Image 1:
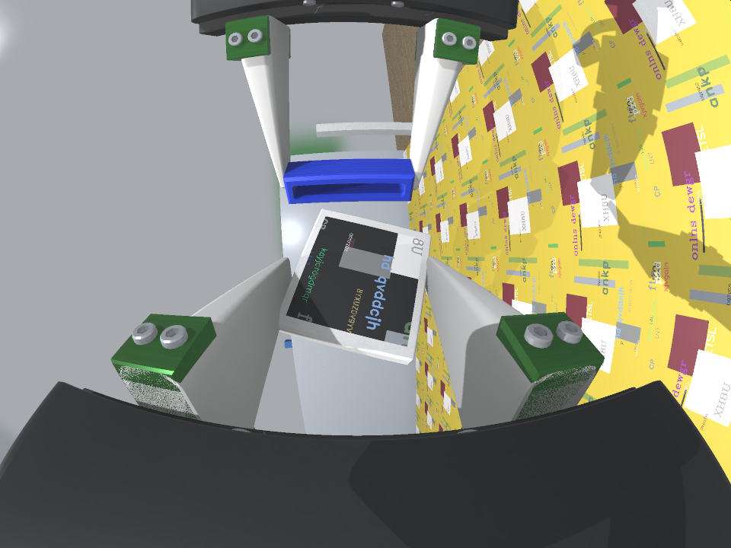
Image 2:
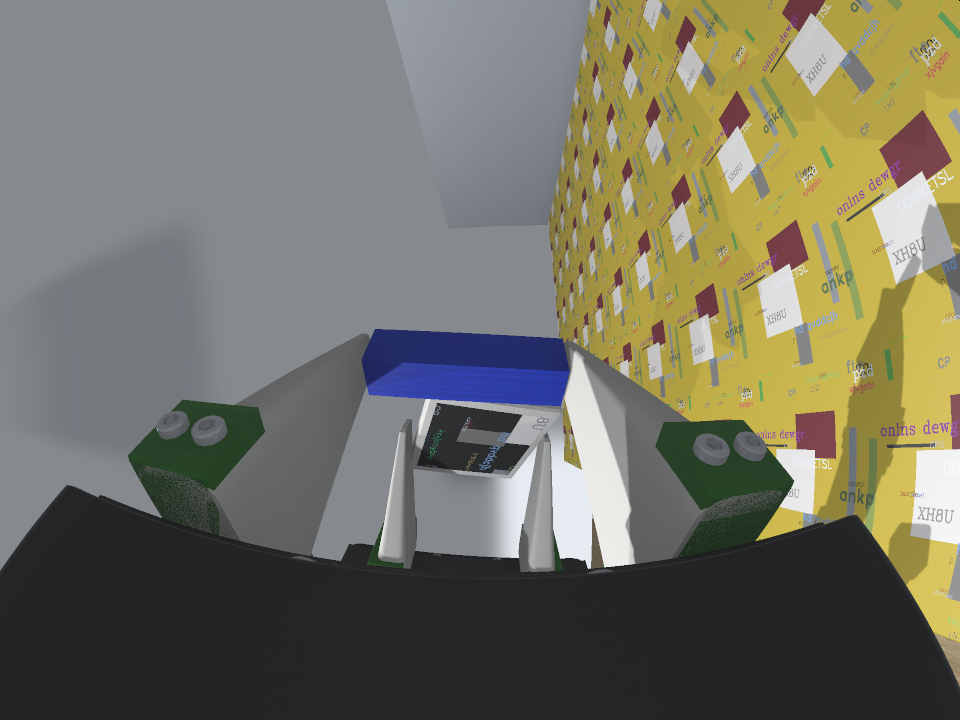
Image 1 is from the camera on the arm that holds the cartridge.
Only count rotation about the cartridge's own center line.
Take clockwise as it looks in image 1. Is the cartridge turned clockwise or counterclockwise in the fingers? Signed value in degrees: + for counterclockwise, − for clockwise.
-5
